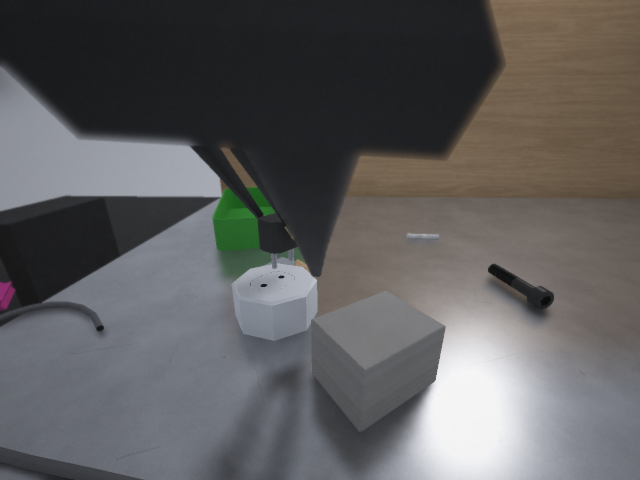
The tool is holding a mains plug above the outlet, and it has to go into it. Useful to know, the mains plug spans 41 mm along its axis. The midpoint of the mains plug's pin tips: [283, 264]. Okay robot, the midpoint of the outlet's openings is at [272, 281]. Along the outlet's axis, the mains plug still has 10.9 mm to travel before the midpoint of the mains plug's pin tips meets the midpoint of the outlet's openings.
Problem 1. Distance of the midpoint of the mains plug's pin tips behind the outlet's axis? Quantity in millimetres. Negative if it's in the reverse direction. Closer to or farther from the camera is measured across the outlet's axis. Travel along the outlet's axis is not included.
8
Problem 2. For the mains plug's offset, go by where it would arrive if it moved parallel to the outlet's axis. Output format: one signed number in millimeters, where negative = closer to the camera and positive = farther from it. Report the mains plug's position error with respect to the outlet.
8
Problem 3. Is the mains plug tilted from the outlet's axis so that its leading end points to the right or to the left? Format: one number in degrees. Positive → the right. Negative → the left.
0.0
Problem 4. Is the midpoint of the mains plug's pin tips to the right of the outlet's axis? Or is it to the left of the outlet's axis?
right
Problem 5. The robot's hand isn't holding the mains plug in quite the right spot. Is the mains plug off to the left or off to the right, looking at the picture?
It's off to the right.
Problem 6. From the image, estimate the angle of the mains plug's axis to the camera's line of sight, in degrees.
66.0
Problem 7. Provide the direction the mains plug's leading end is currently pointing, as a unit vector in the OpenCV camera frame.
[0.00, 0.94, 0.35]
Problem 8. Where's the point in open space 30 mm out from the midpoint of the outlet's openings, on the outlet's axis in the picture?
[270, 247]
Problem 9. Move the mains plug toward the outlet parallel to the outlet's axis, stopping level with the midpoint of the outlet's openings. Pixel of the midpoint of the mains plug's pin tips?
[283, 275]
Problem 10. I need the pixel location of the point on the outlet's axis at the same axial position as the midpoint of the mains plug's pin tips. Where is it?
[272, 269]
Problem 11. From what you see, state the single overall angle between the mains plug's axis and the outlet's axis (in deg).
0.9
